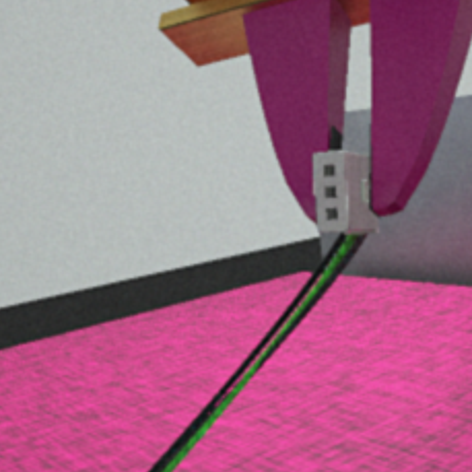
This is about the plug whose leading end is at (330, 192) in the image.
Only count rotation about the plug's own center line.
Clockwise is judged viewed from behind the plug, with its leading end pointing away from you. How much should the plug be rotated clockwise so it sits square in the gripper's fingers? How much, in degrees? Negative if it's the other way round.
5

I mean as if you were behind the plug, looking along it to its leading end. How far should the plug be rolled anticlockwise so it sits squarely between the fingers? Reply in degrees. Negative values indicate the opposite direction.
-5
